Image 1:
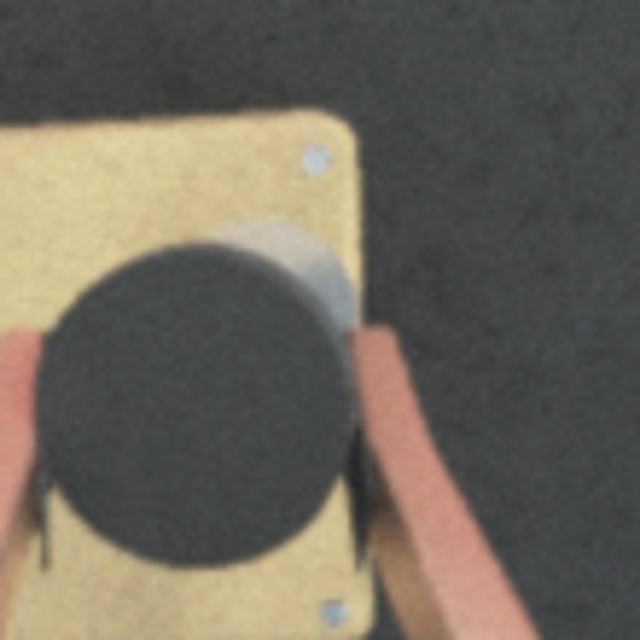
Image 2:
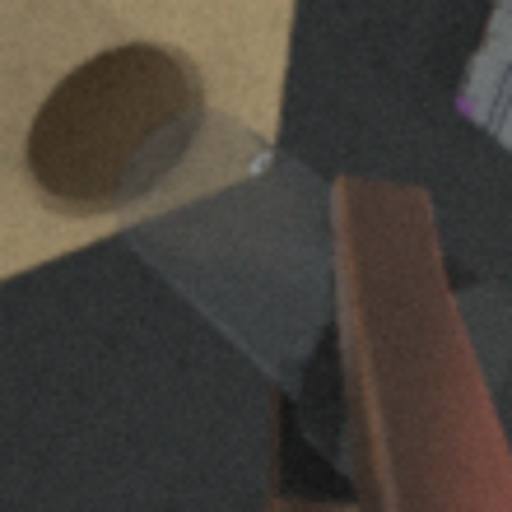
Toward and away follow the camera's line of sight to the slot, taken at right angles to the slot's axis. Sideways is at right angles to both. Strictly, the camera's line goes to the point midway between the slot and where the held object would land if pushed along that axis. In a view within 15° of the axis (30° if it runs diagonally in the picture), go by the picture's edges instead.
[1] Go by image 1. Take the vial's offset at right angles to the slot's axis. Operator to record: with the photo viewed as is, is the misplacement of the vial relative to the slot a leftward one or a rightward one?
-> Rightward

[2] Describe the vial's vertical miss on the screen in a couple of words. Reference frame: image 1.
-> Too far up

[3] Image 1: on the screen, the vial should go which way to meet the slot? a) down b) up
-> a

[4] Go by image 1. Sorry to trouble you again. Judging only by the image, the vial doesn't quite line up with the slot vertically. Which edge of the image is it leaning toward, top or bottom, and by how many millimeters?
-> Top, 8.9 mm

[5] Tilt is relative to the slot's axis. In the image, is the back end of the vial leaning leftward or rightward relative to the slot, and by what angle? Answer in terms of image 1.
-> Leftward, 8°

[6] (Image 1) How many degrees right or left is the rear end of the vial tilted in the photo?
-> 8° left.

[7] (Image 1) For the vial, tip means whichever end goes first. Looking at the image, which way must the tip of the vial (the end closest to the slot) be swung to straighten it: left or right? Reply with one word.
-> left
